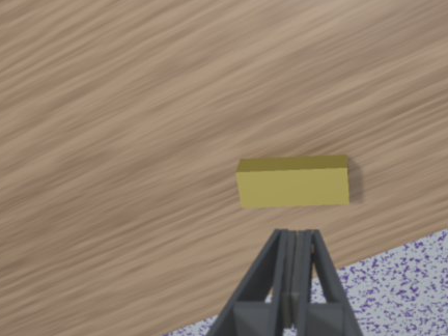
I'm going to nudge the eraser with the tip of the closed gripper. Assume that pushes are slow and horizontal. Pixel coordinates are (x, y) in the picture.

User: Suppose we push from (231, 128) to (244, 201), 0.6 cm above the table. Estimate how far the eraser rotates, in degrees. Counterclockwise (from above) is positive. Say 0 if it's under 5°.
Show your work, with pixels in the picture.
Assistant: In the picture, it goes mostly down.
The center of mass is at (294, 181).
The push's line passes left of the center of mass.
Pushing down, left of the center of mass, turns it counterclockwise.
Answer: 43
